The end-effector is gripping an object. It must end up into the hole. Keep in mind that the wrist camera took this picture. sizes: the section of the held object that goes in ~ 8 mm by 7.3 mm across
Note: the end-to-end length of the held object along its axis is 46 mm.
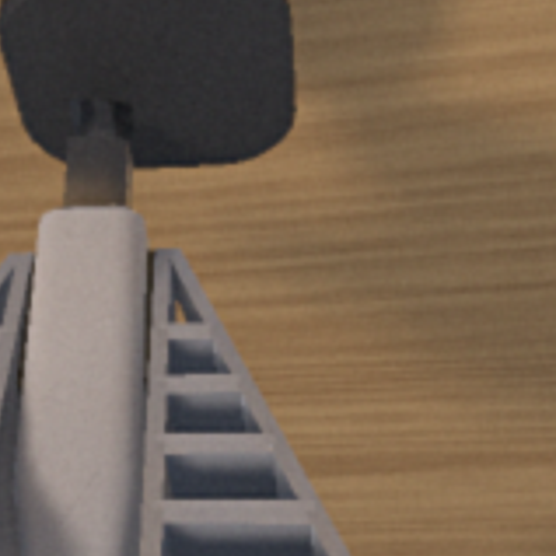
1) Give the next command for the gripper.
It's lined up and straight, so guide it straight in.
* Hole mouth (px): [103, 120]
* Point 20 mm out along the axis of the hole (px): [96, 263]
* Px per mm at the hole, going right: 7.6
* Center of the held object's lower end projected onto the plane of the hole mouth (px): [103, 120]
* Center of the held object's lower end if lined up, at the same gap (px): [101, 153]
